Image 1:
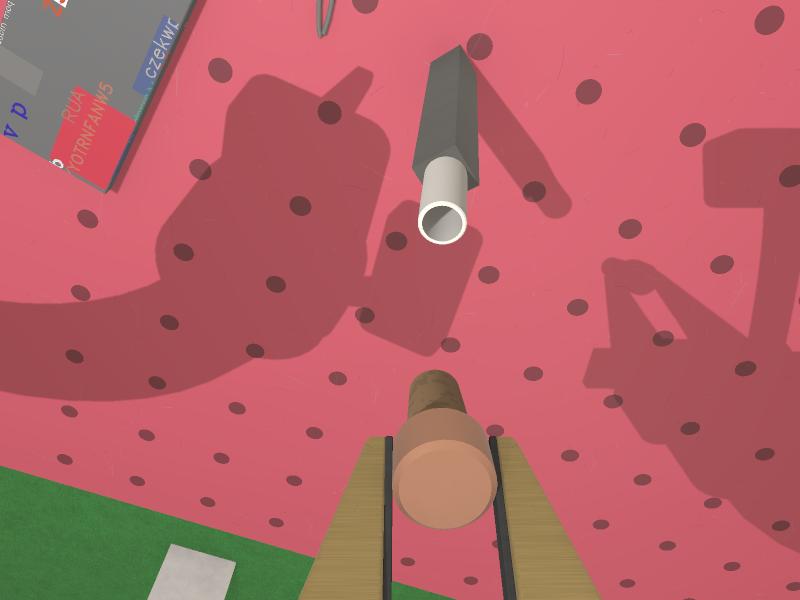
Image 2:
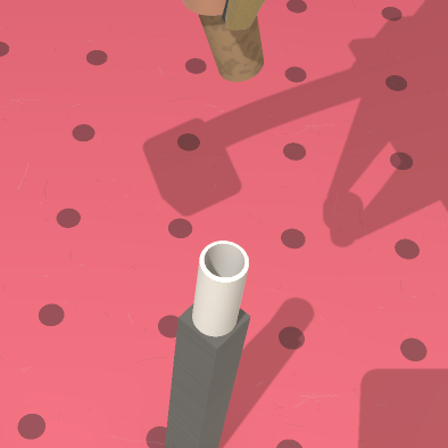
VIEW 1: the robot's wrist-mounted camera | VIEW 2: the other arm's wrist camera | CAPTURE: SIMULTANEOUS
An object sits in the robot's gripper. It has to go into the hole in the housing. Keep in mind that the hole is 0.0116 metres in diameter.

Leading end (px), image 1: (434, 392)
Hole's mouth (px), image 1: (442, 223)
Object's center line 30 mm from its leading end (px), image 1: (444, 485)
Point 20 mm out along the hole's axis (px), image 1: (439, 260)
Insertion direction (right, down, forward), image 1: [0.09, -0.57, 0.82]
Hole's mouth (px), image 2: (224, 260)
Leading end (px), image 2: (241, 64)
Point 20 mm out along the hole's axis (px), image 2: (231, 218)
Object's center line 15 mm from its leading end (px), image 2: (226, 8)
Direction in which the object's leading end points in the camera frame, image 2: [0.28, 0.50, 0.82]
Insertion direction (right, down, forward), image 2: [-0.02, 0.51, 0.86]
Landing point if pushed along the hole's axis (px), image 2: (211, 260)
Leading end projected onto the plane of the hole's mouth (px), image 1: (446, 212)
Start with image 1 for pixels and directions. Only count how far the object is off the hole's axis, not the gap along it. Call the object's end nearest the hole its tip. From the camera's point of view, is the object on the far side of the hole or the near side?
The near side
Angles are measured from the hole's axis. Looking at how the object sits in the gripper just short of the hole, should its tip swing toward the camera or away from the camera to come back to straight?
Its tip should swing 16° toward the camera.
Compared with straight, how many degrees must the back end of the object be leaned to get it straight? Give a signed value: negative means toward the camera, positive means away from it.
+16°
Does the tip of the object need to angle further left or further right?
Further right
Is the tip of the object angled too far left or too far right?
Too far left
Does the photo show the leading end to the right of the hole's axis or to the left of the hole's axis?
Right
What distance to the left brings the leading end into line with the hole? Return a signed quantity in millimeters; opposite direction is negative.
0.9
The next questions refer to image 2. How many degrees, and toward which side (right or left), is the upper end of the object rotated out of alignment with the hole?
17° to the left
